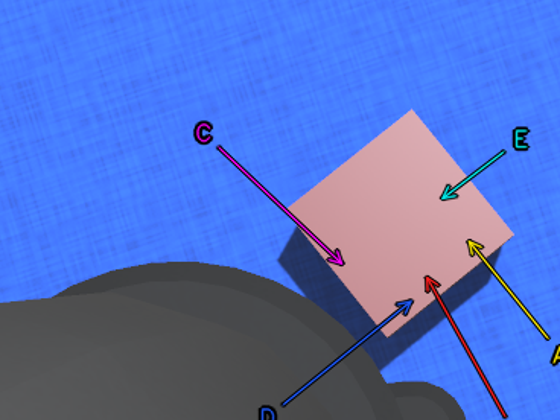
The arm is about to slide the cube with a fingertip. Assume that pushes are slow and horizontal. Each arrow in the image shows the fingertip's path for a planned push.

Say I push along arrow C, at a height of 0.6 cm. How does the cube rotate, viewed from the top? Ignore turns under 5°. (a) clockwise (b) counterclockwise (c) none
b
